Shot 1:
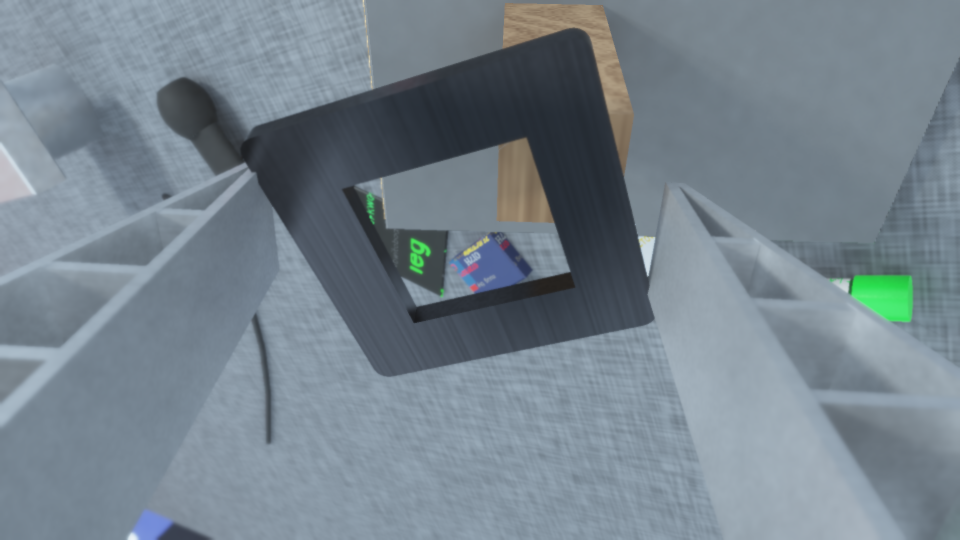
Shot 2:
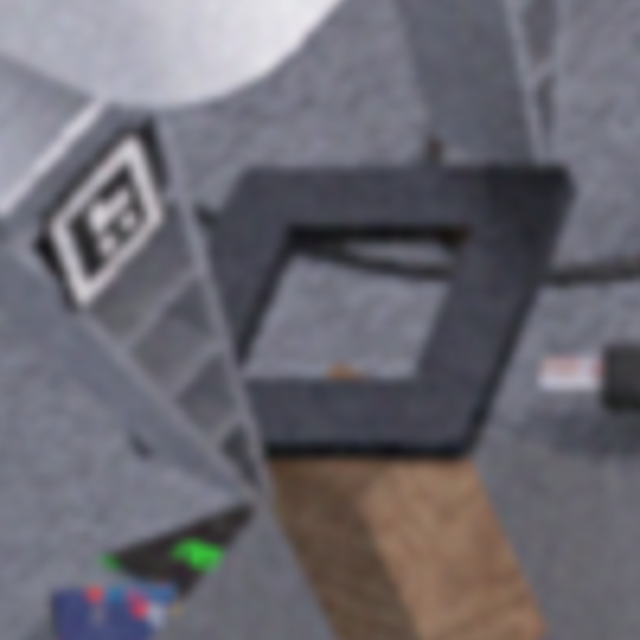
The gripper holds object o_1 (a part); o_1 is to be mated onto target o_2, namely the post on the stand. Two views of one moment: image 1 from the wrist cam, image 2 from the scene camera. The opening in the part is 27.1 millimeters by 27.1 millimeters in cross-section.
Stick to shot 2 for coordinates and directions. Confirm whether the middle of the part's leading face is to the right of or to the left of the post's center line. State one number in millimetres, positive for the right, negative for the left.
7.5

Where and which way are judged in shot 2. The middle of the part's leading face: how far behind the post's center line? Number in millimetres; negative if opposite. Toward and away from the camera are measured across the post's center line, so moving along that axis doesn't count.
14.1

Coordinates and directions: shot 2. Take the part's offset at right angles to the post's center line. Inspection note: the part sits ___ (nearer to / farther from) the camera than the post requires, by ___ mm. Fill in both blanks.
Farther from, 14.1 mm

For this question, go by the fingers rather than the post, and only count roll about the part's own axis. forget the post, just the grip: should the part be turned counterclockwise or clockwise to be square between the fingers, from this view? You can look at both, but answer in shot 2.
clockwise

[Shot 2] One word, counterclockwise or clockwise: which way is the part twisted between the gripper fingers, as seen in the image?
counterclockwise

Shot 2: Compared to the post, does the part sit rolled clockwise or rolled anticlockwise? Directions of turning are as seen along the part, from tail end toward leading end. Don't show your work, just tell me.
anticlockwise

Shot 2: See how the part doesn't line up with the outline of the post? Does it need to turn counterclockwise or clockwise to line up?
clockwise
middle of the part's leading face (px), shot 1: (465, 224)
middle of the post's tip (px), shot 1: (561, 171)
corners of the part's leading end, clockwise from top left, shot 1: (242, 129), (586, 21), (654, 305), (383, 362)
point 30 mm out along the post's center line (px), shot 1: (573, 305)
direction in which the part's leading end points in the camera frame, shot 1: [0.04, -0.63, 0.78]
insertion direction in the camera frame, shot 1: [0.04, -0.63, 0.78]
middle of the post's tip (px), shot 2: (346, 432)
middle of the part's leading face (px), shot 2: (357, 321)
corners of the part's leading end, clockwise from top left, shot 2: (251, 187), (584, 184), (471, 465), (131, 458)
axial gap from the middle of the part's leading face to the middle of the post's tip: 4.2 mm
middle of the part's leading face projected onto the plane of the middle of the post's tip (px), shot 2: (367, 342)
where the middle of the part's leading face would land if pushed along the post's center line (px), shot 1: (467, 209)
